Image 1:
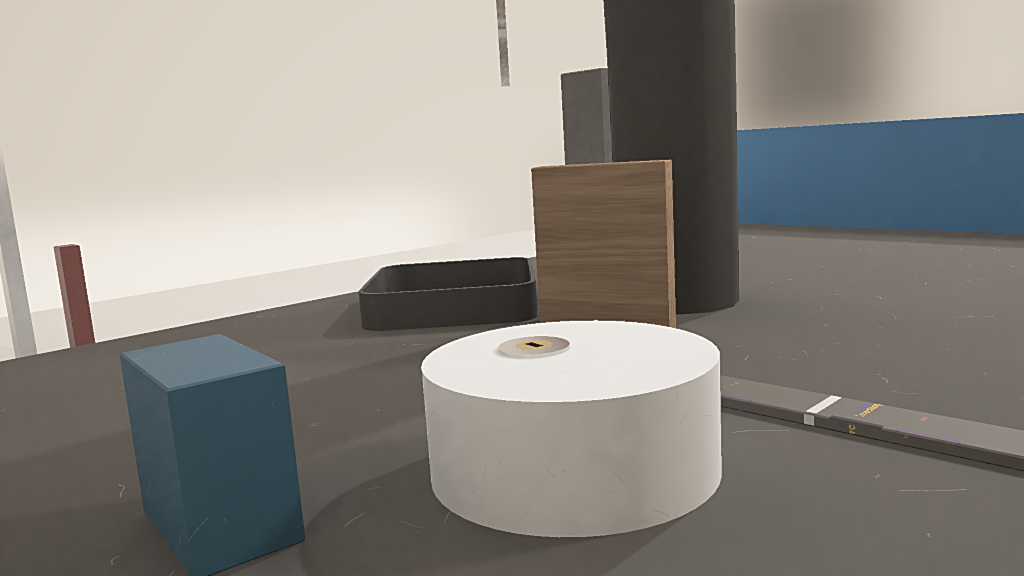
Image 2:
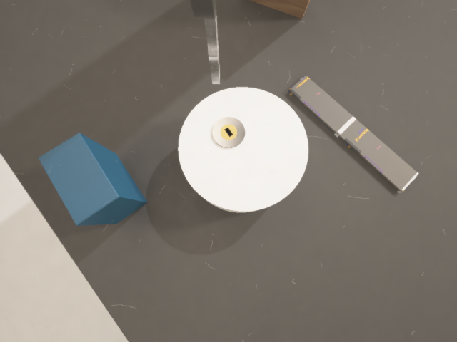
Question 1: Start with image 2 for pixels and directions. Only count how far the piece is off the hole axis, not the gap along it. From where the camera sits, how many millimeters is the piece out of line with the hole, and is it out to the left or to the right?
5 mm, to the left
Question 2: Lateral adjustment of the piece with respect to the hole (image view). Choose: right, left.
Right
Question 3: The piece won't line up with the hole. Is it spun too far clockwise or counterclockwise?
It's spun 34° too far clockwise.
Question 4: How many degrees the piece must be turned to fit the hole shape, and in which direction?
34° counterclockwise
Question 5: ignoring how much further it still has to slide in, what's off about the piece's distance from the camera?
it's too close
